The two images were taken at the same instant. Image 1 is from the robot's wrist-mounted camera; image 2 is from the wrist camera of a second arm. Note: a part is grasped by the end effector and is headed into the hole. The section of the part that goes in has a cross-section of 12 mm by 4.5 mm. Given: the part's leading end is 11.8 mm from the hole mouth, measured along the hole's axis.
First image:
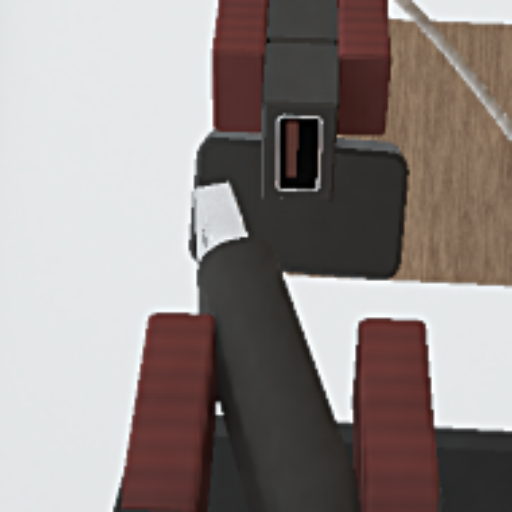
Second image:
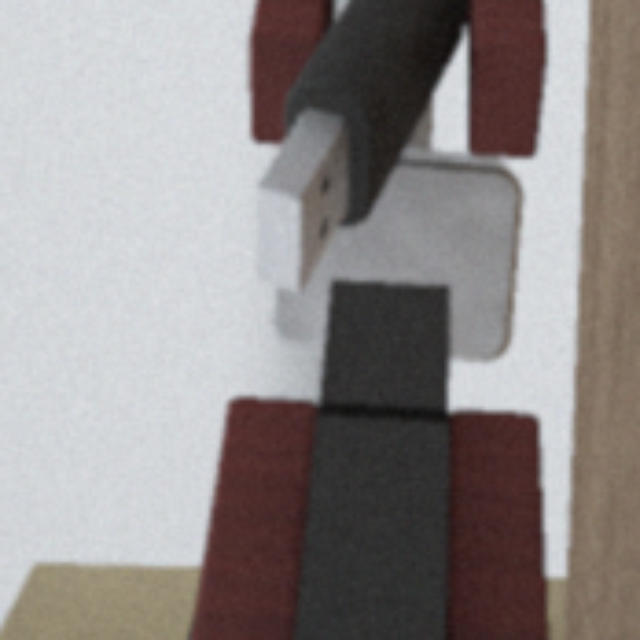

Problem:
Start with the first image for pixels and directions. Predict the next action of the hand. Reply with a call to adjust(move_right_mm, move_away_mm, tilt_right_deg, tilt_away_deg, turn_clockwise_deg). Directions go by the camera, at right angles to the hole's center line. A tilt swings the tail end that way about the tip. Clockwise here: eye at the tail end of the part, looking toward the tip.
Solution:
adjust(10.4, -1.1, -17, 1, 0)
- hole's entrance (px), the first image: (298,154)
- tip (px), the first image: (212,218)
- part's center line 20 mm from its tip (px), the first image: (252,342)
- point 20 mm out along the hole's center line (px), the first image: (295,267)
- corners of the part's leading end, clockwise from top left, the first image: (193,187), (229,180), (230,248), (196,255)
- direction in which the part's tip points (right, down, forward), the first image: [-0.29, -0.57, 0.77]
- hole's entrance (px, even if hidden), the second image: (387,352)
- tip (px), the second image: (278,241)
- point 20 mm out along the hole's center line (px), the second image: (396,190)
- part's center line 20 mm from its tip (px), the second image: (356,109)
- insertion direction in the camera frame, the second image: [-0.04, 0.56, -0.83]
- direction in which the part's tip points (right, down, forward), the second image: [-0.33, 0.52, -0.79]
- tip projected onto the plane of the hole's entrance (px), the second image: (264,340)
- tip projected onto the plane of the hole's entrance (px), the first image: (219,155)
